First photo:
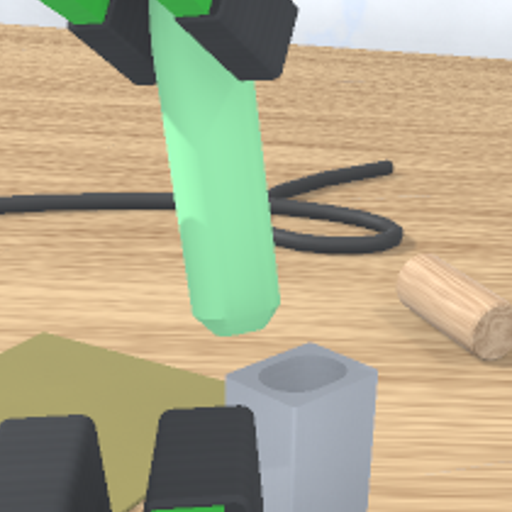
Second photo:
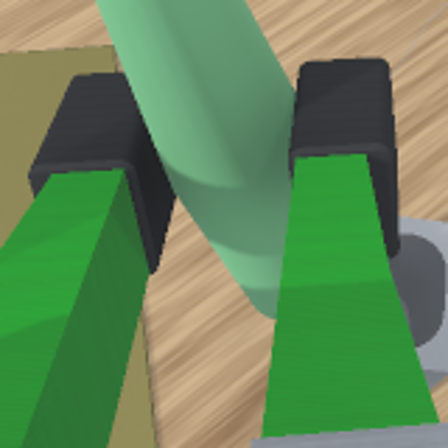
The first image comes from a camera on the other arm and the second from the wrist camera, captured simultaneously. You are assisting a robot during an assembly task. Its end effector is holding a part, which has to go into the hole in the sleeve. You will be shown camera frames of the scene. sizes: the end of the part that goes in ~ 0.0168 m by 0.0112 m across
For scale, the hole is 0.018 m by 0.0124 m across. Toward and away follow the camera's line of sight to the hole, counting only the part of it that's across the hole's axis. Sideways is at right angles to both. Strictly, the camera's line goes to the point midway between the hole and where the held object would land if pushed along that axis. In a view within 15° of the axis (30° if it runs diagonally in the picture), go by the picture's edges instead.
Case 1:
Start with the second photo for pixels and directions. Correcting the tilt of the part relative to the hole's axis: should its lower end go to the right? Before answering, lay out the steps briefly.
Lower end at (299, 272)
50 mm back along its center line: (238, 144)
If it were straight, that would be at (335, 156)
The difference has a component of 91.5 px to the left
At about 9.61 px/mm, that's 91.5 / 9.61 = 9.5 mm
Its upper end leans asin(9.5 / 50) = 11° that way, so its lower end points to the right
=> no
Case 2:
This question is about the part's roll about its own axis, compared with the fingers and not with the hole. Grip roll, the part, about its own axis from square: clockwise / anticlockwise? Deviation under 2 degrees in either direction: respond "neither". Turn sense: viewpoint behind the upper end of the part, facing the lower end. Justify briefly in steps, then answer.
Across its lower end, its midline runs from (283, 303) to (315, 242)
Square in the fingers, that would run from (300, 306) to (298, 239)
So it's rolled about 29° clockwise
=> clockwise
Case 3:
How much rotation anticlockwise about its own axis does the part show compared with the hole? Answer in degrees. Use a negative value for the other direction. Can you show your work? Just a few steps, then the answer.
Across its lower end, its midline runs from (283, 303) to (315, 242)
Matched to the hole, that would run from (295, 306) to (304, 239)
So it's rolled about 20° clockwise
=> -20
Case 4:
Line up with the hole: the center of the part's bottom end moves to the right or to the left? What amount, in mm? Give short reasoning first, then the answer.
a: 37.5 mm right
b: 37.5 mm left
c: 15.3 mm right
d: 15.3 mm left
Lower end at (299, 272), hole at (405, 290)
Gap along the axis ≈ 3.3 mm
Pushed straight in, it lands at (298, 277)
Its miss has a component of 101.9 px to the left
Scale that way ≈ 6.67 px/mm
Offset = 101.9 / 6.67 = 15.3 mm
=> c
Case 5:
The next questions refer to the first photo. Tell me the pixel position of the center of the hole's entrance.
(303, 373)
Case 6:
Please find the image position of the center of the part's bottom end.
(239, 329)
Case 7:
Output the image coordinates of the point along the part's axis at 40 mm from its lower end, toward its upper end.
(209, 104)
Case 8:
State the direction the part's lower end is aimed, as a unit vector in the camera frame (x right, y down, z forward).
[0.07, 0.91, 0.41]
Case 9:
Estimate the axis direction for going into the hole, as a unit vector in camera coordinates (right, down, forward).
[-0.09, 0.85, 0.52]
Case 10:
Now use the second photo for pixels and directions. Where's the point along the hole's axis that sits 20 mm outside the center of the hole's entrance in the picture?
(429, 256)
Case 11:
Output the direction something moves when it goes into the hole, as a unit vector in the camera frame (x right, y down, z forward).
[-0.25, 0.34, 0.91]
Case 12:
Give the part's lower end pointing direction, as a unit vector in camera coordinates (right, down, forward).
[-0.05, 0.36, 0.93]
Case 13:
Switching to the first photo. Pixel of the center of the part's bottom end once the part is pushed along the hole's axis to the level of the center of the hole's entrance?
(239, 345)
